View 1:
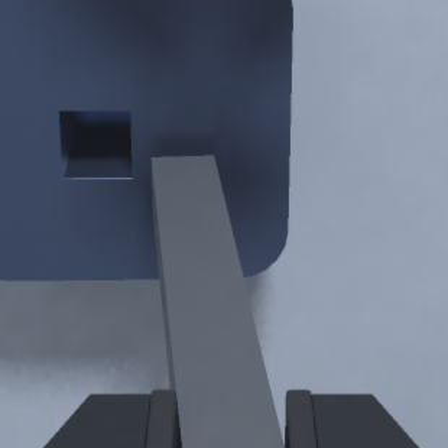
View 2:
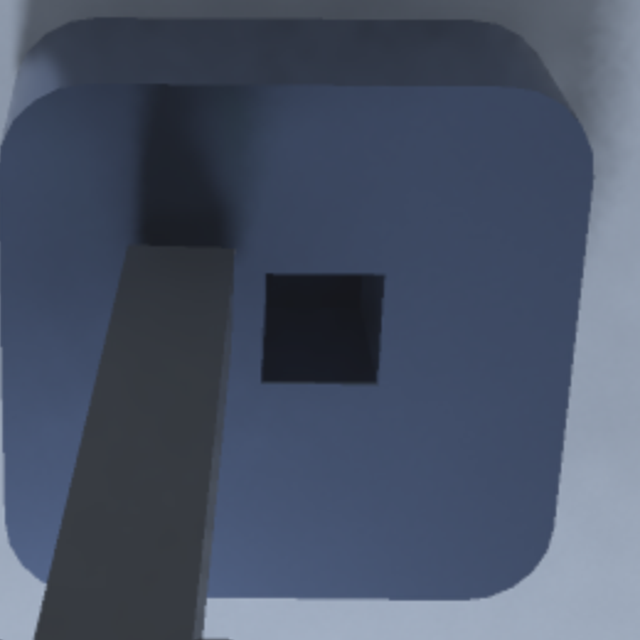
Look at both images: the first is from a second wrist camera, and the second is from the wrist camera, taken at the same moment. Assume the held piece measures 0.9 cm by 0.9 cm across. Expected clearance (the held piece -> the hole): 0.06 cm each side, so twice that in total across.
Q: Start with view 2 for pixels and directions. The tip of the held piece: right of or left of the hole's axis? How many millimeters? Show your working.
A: Leading end at (180,296), hole at (322,329)
Gap along the axis ≈ 4.3 mm
Pushed straight in, it lands at (179,277)
Its miss has a component of 136.8 px left
Scale that way ≈ 11.53 px/mm
Offset = 136.8 / 11.53 = 11.9 mm
So: left, 11.9 mm
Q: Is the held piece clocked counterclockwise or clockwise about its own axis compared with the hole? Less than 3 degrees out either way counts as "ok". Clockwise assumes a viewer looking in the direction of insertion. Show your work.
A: Across its leading end, its midline runs from (127,294) to (233,298)
Matched to the hole, that would run from (127,294) to (233,298)
So it's rolled about 0°
So: ok
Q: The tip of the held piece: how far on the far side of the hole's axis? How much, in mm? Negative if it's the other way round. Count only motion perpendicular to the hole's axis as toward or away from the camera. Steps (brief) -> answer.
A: View 2: leading end at (180,296), hole at (322,329)
View 1: leading end at (183,185), hole at (96,145)
Let g be the gap along the axis, d the offset away from view 2's camera, and s the offset to the right in view 2
s ≈ -11.9 mm
In view 2 it looks -5.0 mm out along the axis: 0.39 g + 0.92 d + 0.08 s = -5.0
In view 1 it looks 2.8 mm out along the axis: 0.35 g - 0.87 d + 0.35 s = 2.8
Solving: g = 4.4 mm, d = -6.3 mm
So: -6.3
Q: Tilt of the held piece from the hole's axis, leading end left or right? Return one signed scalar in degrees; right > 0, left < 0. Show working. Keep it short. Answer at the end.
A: Leading end at (180,296)
50 mm back along its center line: (131,592)
If it were straight, that would be at (187,593)
The difference has a component of 55.4 px left
At about 15.86 px/mm, that's 55.4 / 15.86 = 3.5 mm
Its tail end leans asin(3.5 / 50) = 4° that way, so its leading end points right
So: 4
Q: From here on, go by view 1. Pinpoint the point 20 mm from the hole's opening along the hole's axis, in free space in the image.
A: (84,197)
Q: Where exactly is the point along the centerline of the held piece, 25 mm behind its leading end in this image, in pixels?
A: (195,259)
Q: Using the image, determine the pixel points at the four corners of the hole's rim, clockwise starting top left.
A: (58,111), (130,111), (132,177), (63,178)
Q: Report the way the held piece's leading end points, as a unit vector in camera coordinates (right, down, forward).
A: [-0.10, -0.44, 0.89]
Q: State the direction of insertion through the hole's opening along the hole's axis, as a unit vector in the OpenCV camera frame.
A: [-0.03, -0.45, 0.89]
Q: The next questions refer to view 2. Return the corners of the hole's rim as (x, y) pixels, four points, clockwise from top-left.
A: (266,274), (385,275), (377,383), (262,382)
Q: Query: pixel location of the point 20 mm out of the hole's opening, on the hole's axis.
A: (341,428)
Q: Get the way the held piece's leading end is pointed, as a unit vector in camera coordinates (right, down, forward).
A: [0.10, -0.45, 0.89]
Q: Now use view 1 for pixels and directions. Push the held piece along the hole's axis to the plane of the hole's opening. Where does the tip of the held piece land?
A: (183,174)
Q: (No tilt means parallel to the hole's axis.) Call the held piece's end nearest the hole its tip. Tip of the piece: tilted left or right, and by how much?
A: Left by 4°
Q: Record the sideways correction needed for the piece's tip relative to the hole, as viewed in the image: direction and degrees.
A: Right, 4°
